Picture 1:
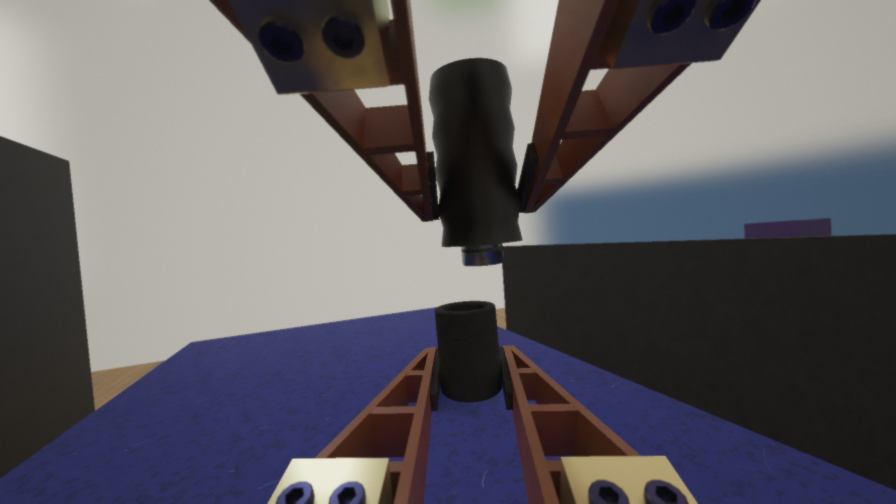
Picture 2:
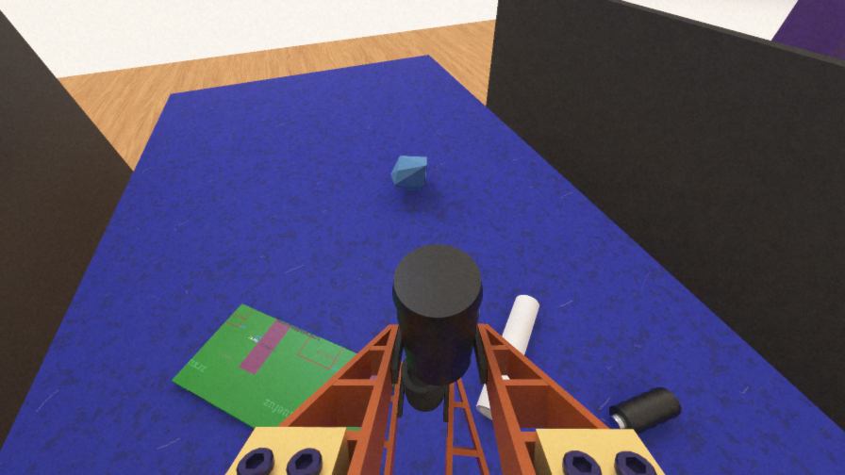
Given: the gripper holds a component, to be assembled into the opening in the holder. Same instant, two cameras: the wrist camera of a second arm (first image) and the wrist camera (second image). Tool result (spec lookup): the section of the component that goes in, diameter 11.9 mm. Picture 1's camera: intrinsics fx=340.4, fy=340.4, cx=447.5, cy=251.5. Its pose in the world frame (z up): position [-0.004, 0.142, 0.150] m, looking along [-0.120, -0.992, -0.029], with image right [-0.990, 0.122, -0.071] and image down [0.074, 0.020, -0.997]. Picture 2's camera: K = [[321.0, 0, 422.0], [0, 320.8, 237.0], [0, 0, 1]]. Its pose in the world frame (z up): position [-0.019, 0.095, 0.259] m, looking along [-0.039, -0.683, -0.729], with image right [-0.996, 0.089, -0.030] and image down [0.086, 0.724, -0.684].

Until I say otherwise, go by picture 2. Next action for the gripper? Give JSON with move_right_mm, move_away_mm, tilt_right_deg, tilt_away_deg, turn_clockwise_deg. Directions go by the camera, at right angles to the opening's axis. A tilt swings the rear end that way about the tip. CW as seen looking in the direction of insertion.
{"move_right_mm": -6.2, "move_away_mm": 0.3, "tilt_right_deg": 0, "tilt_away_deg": 2, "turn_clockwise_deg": 0}
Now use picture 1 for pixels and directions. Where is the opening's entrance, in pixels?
[464, 306]
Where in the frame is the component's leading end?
[483, 263]
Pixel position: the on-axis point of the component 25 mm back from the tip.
[476, 175]
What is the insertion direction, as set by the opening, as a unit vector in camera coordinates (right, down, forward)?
[0.09, 1.00, 0.03]
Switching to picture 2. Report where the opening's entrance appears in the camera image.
[422, 370]
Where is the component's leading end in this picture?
[438, 357]
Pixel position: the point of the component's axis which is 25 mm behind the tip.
[437, 327]
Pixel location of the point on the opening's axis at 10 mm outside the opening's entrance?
[421, 359]
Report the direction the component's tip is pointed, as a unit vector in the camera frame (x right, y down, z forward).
[0.04, 0.66, 0.75]
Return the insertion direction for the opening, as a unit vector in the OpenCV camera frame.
[0.04, 0.68, 0.73]
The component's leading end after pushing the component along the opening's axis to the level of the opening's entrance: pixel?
[438, 369]
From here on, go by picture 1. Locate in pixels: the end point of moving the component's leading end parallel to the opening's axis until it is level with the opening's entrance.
[486, 304]
